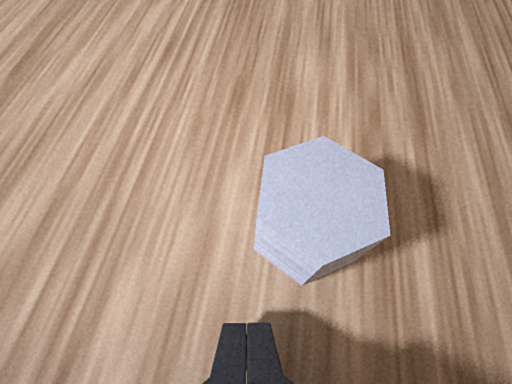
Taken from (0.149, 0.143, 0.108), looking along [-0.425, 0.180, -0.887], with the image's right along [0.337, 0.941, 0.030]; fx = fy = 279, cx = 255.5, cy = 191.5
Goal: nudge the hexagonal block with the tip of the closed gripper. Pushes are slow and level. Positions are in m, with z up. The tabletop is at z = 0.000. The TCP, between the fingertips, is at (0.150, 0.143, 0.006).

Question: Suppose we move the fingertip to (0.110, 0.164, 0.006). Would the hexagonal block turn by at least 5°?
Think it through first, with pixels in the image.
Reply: The push goes from (246, 340) to (265, 211).
In the image, it goes mostly up.
The center of mass is at (312, 213). Projected to the push's height, it's at (306, 223).
The push's line passes left of the center of mass.
Pushing up, left of the center of mass, turns it clockwise.
Answer: Yes

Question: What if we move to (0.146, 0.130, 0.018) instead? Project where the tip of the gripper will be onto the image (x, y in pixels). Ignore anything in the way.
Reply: (199, 340)
